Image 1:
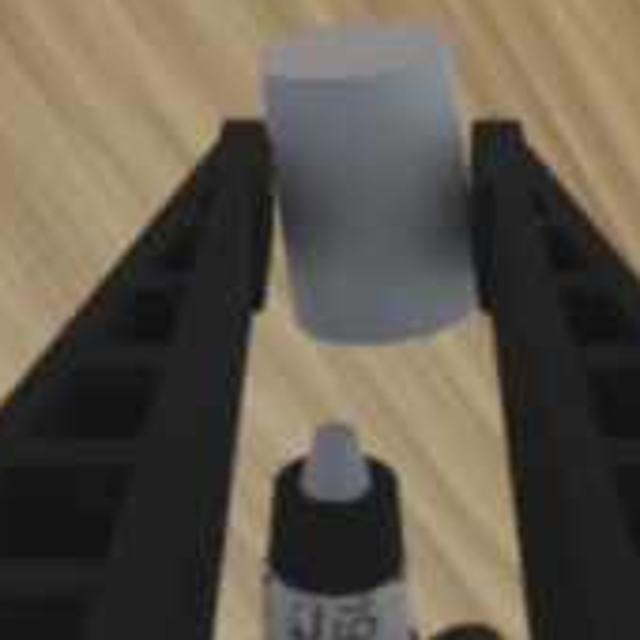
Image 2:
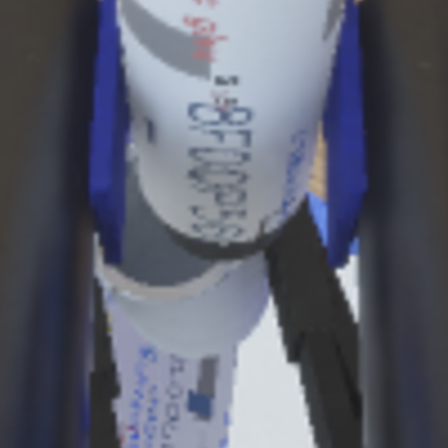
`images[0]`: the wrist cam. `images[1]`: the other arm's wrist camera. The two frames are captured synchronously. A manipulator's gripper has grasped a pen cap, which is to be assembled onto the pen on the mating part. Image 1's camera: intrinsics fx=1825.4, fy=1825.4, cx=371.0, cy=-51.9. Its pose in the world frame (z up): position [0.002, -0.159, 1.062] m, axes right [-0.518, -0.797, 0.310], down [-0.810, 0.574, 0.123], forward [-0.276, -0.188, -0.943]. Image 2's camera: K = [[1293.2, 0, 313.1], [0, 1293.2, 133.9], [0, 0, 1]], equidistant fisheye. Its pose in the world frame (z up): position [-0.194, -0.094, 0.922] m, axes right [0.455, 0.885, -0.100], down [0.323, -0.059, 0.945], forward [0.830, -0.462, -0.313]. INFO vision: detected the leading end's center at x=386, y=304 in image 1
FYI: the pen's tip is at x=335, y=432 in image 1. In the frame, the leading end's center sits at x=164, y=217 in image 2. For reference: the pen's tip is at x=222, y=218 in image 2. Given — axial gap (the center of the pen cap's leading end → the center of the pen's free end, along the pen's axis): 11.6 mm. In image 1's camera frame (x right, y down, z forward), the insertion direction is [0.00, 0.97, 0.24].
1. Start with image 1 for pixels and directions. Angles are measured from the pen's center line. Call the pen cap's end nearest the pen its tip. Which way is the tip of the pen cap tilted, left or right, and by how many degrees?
Right, 7 degrees
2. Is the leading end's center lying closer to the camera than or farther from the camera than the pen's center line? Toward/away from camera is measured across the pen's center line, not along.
Farther
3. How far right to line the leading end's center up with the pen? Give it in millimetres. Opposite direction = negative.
-5.3
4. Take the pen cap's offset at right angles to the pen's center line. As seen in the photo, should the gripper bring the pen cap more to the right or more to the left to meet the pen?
It should bring it more to the left.
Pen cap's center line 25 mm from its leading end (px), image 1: x=357, y=76
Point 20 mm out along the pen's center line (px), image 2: x=220, y=278
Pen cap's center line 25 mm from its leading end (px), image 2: x=193, y=278
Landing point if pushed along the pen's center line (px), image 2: x=161, y=177
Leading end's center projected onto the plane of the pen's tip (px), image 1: x=386, y=406
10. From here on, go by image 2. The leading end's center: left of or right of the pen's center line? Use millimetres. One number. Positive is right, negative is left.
-6.0
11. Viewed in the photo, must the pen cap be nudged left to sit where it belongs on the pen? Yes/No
No
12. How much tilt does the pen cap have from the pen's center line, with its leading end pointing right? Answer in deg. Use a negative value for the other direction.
-7
